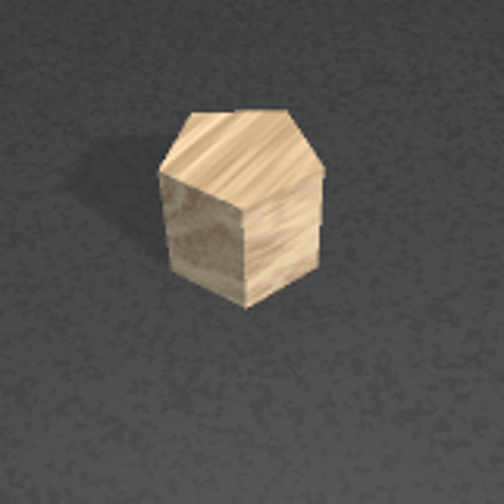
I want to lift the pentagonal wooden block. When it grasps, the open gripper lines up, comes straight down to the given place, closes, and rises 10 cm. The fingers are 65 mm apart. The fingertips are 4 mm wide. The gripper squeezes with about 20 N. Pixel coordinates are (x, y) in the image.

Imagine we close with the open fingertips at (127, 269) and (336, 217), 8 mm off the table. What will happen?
It's held firmly, and lifts cleanly.
